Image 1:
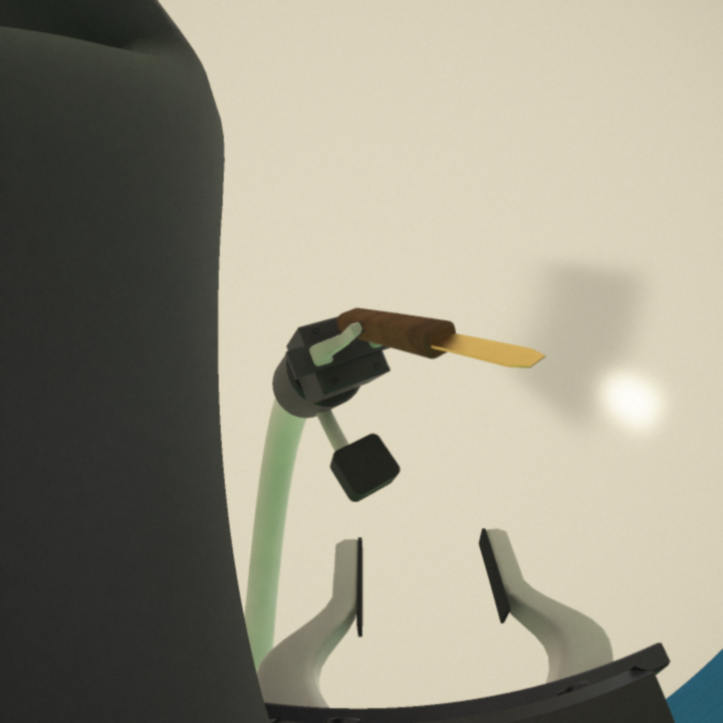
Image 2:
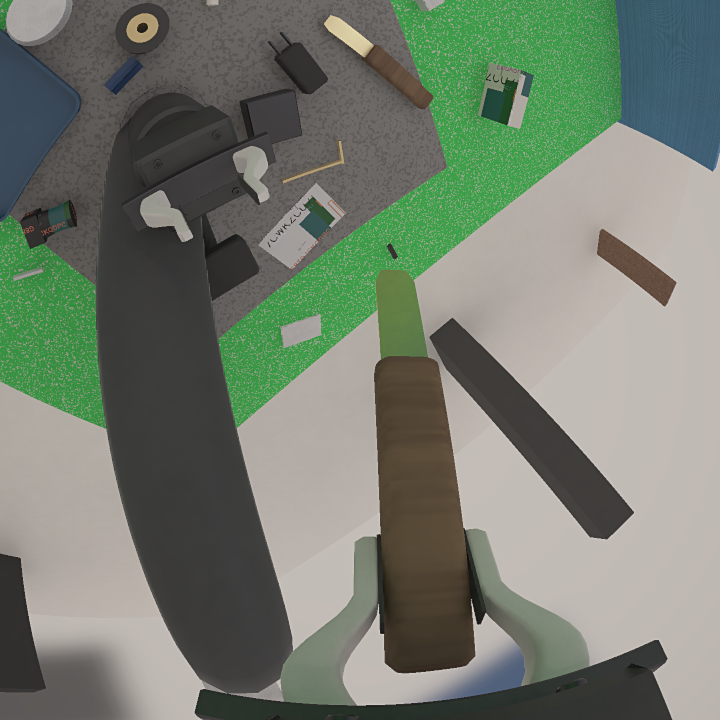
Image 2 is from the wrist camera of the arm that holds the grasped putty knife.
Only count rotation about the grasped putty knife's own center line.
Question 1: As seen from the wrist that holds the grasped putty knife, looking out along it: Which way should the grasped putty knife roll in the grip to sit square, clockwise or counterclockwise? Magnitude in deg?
counterclockwise, 5.8°
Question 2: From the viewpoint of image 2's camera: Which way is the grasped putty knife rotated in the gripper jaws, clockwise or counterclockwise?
clockwise
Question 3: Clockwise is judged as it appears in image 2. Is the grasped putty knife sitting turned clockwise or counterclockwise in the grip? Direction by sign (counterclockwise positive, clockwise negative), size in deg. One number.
-5.8
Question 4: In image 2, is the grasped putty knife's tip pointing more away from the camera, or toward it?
away
